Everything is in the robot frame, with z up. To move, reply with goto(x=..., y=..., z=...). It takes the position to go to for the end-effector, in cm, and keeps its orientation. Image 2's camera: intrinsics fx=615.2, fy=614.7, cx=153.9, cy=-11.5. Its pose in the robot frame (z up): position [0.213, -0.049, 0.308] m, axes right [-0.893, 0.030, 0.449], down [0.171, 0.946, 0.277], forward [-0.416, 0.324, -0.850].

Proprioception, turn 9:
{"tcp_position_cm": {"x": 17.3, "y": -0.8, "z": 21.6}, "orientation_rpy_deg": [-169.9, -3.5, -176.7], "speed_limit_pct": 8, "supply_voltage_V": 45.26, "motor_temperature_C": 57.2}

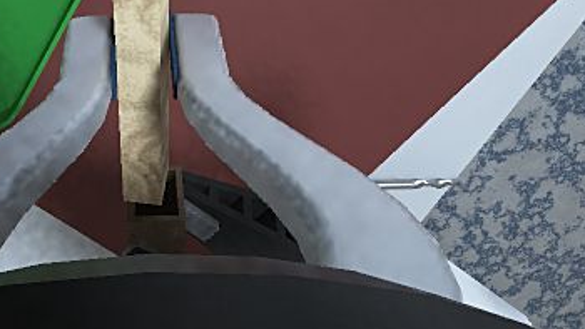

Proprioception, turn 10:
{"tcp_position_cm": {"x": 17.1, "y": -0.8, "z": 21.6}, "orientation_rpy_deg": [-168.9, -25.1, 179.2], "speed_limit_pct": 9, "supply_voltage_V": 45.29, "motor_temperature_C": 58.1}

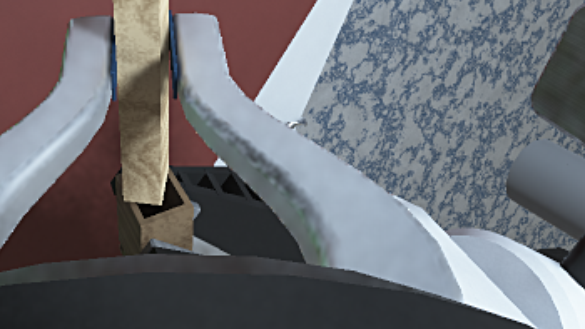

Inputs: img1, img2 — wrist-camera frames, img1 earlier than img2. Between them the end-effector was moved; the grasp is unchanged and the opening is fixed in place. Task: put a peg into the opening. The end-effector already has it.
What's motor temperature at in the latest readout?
58.1 C
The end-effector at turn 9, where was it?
{"x": 17.3, "y": -0.8, "z": 21.6}
